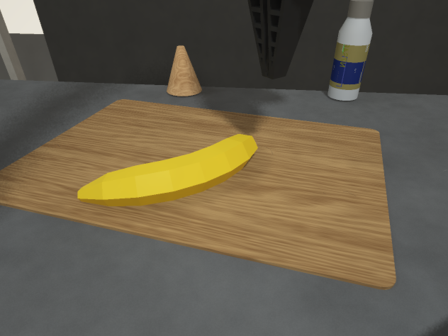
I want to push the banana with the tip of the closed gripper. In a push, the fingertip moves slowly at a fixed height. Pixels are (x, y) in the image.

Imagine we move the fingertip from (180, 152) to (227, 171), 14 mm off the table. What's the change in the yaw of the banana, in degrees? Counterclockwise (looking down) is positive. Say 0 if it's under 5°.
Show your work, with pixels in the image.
In the image, it goes mostly right.
The center of mass is at (190, 169).
The push's line passes above the center of mass.
Pushing right, above the center of mass, turns it clockwise.
Answer: -22
